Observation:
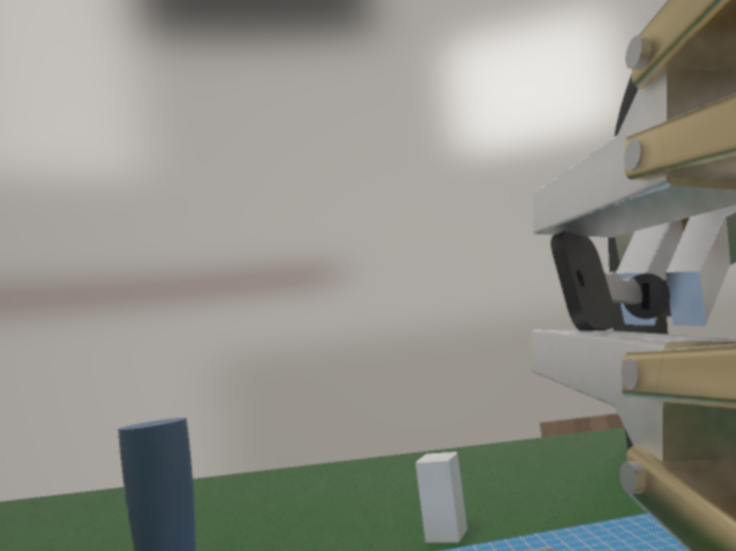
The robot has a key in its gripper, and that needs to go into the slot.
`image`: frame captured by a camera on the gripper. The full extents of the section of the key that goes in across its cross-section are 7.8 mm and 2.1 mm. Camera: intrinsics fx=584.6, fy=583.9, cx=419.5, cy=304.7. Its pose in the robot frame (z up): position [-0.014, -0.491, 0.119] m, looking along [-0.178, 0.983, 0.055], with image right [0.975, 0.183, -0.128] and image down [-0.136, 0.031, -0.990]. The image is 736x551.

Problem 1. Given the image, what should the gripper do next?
Turn the key 17° clockwise, as seen from its tail end. Shift the key 1.2 mm down in the image and 0.8 mm towards the camera. Then guide it straight in.
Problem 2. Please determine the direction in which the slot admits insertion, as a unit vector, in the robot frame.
[0.43, 0.90, -0.06]
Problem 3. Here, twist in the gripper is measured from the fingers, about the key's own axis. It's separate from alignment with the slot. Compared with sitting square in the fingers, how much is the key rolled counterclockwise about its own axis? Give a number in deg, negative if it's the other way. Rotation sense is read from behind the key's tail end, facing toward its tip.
+17
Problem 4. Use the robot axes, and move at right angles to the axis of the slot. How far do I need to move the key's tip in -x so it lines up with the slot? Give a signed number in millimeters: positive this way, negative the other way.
-0.3
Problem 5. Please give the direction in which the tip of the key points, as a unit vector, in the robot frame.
[0.42, 0.91, -0.06]
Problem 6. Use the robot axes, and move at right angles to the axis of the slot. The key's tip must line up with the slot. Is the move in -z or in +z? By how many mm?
-z, 1.3 mm
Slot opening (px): (645, 296)
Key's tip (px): (636, 290)
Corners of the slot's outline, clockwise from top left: (641, 282), (650, 282), (649, 309), (641, 309)
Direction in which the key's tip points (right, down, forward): [0.58, 0.03, 0.81]
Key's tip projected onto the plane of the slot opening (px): (643, 291)
